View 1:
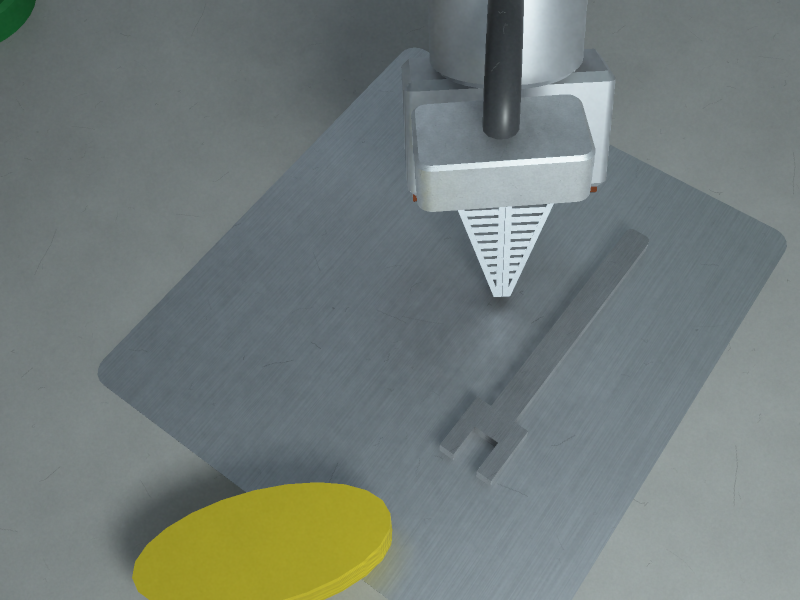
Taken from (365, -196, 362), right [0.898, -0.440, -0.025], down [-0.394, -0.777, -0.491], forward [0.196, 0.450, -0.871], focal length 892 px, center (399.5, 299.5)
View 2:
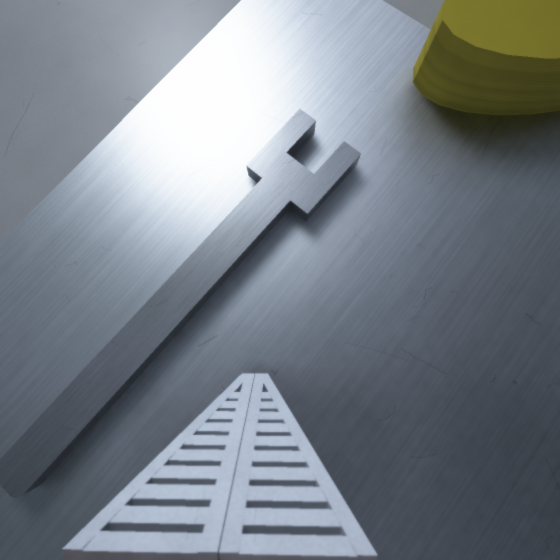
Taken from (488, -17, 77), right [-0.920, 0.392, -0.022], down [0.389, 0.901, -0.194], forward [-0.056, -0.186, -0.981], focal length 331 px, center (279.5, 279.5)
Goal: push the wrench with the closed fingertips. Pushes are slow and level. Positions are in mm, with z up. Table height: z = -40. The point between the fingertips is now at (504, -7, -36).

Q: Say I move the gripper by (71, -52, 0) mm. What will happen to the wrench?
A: It slides, and turns clockwise by about 30° (seen from above).
